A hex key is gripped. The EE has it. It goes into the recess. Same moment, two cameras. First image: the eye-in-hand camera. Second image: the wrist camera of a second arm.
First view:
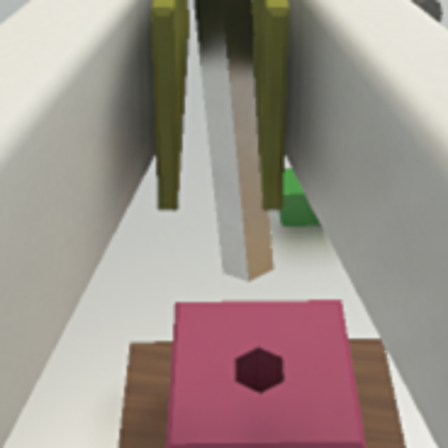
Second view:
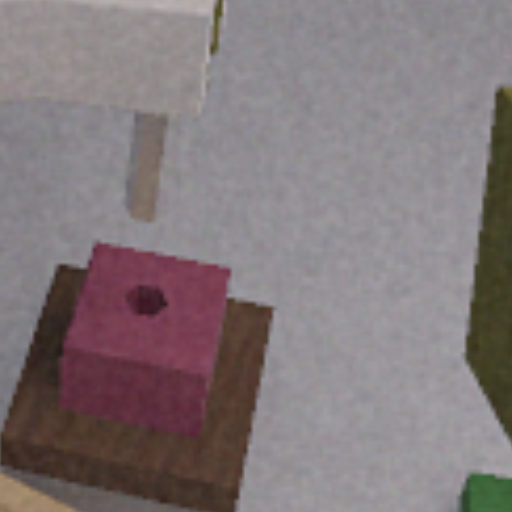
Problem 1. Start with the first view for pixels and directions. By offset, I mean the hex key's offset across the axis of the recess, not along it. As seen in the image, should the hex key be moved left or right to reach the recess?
Right
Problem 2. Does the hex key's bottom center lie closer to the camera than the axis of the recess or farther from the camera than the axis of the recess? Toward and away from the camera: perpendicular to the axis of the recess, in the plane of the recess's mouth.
Closer
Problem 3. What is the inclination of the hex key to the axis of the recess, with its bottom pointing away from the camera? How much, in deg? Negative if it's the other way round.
-1
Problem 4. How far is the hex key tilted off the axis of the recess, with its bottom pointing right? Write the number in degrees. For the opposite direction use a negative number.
4
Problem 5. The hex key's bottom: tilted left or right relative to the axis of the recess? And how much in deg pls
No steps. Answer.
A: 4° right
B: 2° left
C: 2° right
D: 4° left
A
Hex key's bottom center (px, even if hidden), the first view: (248,263)
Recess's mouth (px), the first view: (259,369)
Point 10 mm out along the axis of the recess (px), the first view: (259,312)
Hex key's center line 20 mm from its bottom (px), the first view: (235,128)
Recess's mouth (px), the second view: (145,300)
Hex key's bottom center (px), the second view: (145,210)
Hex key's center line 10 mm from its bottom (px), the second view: (151,163)
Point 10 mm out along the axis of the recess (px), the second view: (149,260)
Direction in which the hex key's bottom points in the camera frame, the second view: [-0.05, 0.78, 0.62]
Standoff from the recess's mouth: 0.0198 m
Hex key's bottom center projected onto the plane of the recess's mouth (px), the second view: (137,292)
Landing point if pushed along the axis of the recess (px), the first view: (249,380)
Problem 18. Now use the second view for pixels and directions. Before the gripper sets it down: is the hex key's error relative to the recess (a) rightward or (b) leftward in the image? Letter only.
b
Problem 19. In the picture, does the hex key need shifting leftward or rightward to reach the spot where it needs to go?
It needs shifting rightward.
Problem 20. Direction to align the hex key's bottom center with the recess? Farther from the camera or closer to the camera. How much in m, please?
0.0017 m closer
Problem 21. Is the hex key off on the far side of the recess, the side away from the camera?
Yes
